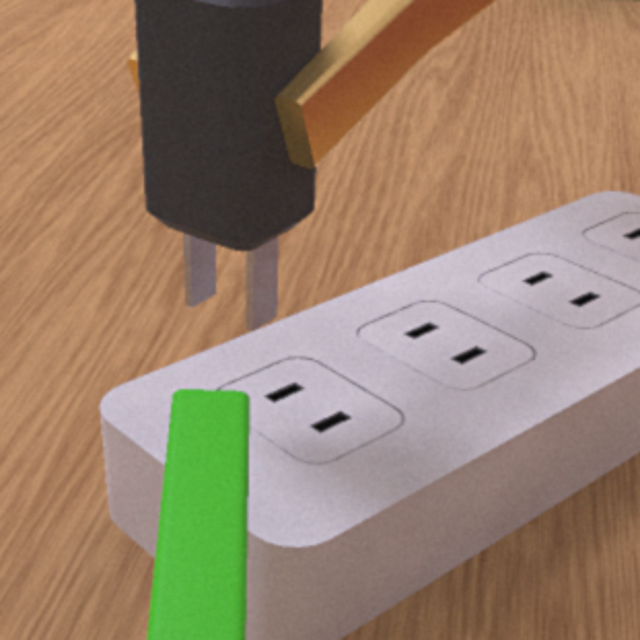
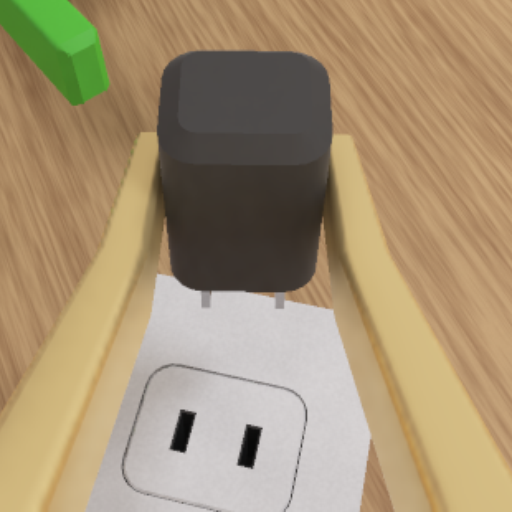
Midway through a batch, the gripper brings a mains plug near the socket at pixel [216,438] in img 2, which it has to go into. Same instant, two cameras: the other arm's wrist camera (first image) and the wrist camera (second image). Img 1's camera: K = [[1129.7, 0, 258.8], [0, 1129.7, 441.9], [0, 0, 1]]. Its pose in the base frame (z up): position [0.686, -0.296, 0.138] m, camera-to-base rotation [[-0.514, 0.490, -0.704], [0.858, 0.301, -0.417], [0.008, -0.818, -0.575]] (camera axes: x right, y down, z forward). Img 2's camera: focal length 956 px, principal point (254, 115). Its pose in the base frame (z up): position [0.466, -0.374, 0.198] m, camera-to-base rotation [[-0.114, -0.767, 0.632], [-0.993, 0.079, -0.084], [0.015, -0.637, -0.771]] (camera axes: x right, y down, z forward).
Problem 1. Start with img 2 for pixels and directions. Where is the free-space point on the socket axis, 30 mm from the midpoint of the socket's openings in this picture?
(213, 368)
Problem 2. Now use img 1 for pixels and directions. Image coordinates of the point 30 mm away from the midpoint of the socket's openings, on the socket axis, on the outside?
(312, 257)
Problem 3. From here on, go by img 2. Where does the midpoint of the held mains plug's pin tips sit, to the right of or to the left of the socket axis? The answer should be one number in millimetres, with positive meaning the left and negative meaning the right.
-5
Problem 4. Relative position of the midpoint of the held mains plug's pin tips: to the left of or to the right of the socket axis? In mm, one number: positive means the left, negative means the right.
-5
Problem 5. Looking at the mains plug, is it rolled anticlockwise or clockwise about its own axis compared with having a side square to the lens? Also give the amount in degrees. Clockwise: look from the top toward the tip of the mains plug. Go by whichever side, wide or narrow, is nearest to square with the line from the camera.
0°
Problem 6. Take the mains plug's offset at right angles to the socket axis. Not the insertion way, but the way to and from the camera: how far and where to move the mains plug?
16 mm closer to the camera
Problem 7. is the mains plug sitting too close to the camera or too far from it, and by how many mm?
too far from the camera, 16 mm
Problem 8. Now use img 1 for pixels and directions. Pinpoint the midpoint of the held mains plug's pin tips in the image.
(230, 312)
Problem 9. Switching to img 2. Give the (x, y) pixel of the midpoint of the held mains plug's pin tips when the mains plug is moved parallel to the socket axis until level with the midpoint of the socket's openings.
(242, 356)
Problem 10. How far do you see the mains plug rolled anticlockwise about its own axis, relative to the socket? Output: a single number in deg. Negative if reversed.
12
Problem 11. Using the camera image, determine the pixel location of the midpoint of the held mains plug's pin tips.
(243, 293)
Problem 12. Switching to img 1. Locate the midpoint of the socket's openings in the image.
(307, 406)
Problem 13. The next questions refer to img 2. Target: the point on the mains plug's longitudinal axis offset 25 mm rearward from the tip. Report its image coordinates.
(244, 213)
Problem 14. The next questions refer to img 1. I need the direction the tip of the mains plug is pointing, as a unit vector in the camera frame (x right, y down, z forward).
[-0.01, 0.82, 0.57]
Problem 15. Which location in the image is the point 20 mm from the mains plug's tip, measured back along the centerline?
(229, 197)
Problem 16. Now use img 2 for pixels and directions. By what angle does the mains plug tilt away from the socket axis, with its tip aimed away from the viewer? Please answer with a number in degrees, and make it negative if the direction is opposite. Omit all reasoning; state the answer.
0
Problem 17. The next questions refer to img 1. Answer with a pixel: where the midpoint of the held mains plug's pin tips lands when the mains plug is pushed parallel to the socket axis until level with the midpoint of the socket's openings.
(231, 437)
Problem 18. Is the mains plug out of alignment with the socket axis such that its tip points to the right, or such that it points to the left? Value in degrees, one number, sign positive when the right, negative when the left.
0
